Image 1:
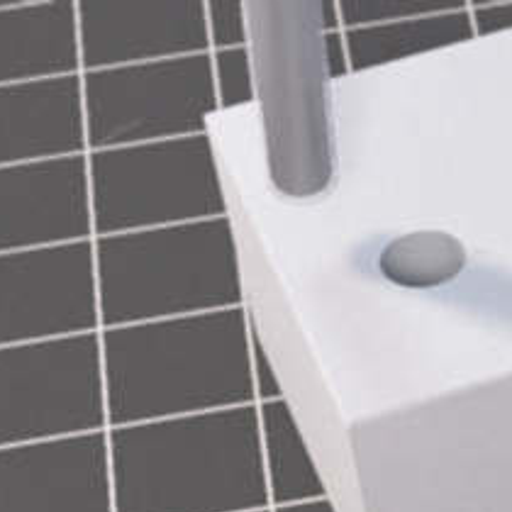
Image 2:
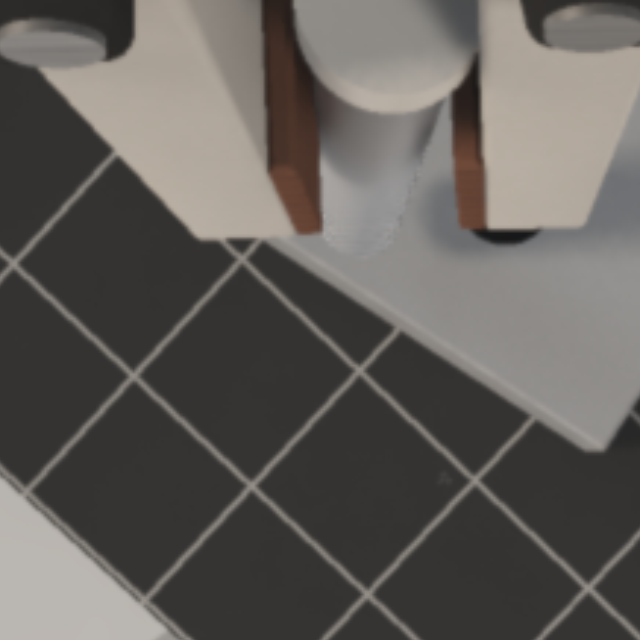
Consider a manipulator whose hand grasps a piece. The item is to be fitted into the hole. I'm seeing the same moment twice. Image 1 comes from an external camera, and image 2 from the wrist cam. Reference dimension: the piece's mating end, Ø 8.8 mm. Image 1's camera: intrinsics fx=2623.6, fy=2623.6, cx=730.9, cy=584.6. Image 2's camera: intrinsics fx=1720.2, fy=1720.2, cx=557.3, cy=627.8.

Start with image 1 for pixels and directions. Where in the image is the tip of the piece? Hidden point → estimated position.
[302, 183]
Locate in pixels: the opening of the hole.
[423, 258]
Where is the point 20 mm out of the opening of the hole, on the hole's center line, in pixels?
[400, 125]
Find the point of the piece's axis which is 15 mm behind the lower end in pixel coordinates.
[290, 85]
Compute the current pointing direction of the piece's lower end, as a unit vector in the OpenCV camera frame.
[-0.04, 0.63, 0.78]
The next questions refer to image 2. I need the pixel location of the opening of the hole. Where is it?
[505, 195]
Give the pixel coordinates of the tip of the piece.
[358, 214]
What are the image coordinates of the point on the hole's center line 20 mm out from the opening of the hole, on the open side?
[507, 164]
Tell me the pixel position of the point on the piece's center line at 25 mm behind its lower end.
[364, 174]
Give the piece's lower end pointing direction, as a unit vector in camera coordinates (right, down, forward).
[-0.14, -0.10, 0.99]
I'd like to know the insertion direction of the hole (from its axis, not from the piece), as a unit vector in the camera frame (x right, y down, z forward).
[-0.04, -0.10, 0.99]
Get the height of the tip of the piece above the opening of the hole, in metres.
0.0074
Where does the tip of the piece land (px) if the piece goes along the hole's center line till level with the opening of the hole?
[364, 223]
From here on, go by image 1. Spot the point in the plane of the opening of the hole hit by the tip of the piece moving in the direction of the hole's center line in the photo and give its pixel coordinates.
[312, 230]
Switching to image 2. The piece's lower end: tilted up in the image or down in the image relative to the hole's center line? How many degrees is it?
0.3° down
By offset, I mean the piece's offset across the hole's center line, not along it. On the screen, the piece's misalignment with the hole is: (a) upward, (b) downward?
(b) downward
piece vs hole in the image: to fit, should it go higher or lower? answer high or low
high
